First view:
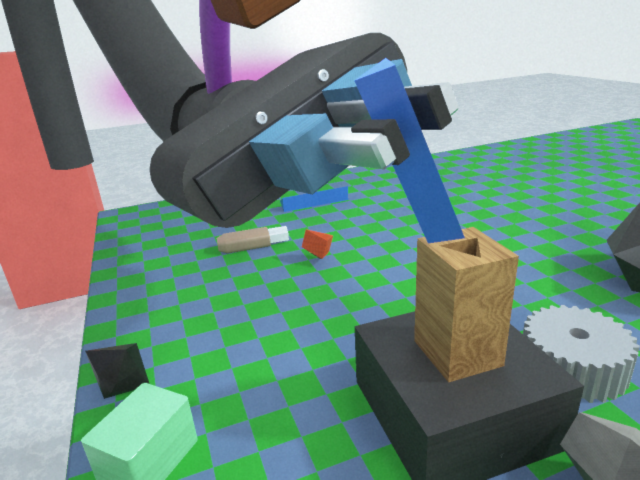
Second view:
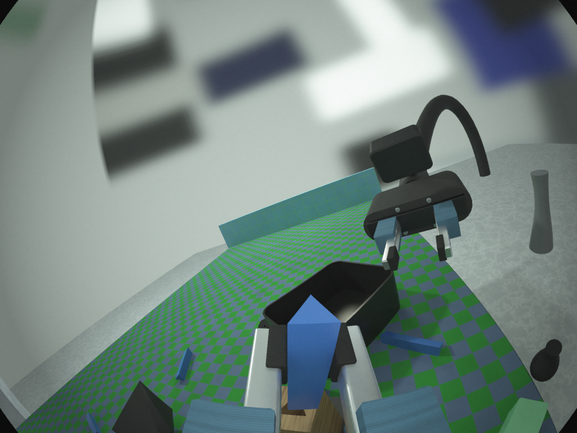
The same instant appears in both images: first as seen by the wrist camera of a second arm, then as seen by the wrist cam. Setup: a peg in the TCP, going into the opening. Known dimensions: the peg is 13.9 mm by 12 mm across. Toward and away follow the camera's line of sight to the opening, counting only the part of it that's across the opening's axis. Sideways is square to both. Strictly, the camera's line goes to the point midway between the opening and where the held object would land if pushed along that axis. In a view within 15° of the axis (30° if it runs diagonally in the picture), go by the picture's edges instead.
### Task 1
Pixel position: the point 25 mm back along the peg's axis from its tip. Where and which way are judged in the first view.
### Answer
(424, 176)

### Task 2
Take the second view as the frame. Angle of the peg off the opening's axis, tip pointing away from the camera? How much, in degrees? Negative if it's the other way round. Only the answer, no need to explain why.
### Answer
19

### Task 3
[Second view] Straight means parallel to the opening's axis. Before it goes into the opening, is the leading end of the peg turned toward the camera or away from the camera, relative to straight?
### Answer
away

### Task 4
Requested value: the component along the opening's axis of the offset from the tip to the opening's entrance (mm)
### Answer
6.7

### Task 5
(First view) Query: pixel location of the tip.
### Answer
(448, 234)

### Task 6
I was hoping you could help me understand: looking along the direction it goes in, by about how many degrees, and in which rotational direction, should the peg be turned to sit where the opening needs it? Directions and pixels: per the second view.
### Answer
16° clockwise

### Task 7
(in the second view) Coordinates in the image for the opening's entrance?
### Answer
(293, 407)

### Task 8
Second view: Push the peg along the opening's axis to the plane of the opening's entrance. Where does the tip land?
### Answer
(307, 408)

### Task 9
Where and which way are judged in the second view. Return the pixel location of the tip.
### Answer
(302, 402)

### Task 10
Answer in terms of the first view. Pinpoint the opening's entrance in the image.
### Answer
(465, 246)

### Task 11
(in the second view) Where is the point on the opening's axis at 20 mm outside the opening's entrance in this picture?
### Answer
(277, 388)

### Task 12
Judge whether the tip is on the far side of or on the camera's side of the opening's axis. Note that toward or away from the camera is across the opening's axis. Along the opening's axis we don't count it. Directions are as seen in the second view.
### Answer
Camera's side

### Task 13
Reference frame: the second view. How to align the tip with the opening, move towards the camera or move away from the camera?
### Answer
Away

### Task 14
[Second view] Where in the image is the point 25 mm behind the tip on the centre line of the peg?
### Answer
(305, 380)

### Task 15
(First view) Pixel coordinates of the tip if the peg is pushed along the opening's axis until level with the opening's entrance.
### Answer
(447, 250)

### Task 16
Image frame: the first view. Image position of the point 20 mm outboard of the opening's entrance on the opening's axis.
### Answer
(469, 196)

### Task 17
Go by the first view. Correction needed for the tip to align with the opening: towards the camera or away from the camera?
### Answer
Away

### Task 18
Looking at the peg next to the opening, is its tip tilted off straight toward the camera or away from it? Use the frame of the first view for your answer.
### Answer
Its tip is tilted off away from the camera.

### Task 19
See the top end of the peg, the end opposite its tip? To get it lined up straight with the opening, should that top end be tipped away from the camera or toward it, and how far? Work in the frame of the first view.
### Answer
Away from the camera, 11 degrees.

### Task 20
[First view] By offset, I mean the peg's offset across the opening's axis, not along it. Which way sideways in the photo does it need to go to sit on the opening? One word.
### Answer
right

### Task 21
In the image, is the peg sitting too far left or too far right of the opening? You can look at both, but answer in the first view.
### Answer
Left

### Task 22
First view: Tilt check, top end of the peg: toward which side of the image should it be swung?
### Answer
Right

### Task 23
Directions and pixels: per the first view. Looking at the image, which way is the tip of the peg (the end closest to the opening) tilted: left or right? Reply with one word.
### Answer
right
